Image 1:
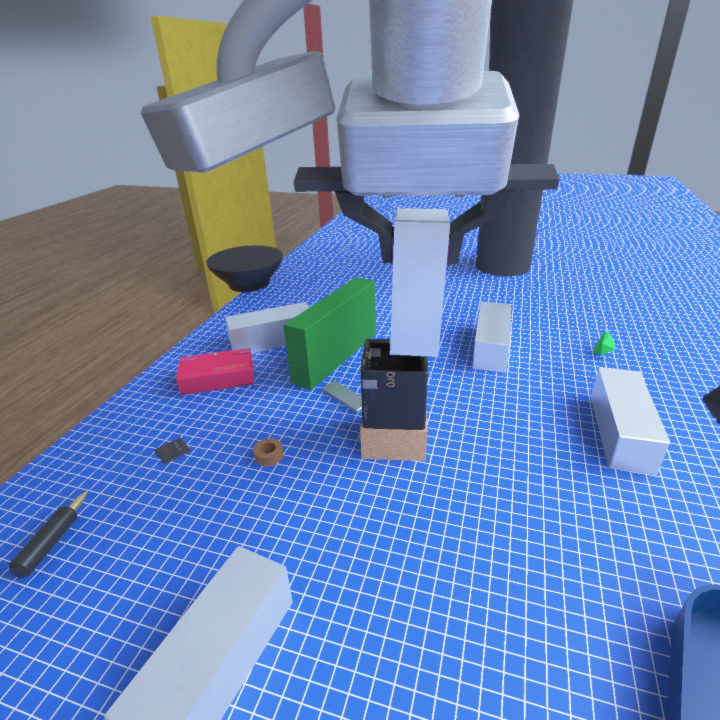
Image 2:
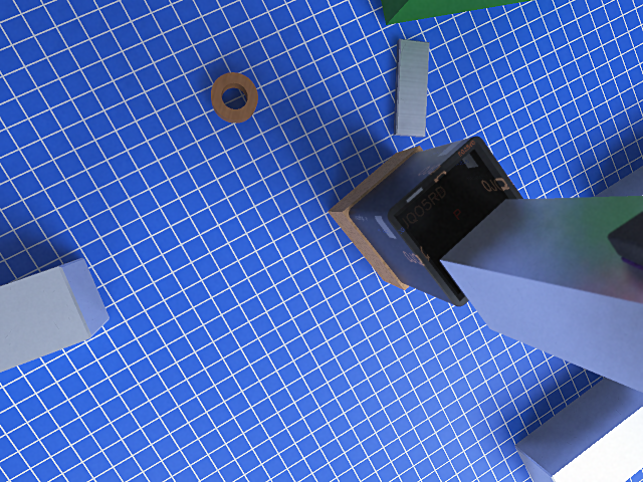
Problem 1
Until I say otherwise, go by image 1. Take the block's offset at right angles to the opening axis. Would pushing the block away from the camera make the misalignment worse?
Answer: No
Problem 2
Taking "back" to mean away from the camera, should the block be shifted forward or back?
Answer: back
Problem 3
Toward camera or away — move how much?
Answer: 5 mm away from the camera.
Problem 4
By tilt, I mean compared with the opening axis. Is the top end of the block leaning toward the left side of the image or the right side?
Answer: Right side
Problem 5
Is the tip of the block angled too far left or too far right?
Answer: Too far left
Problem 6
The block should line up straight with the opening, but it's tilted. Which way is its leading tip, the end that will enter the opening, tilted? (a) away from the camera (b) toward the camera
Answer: b
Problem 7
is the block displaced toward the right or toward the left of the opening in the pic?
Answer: toward the right
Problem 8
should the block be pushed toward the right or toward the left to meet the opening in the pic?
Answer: toward the left
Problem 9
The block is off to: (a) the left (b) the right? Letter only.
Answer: b
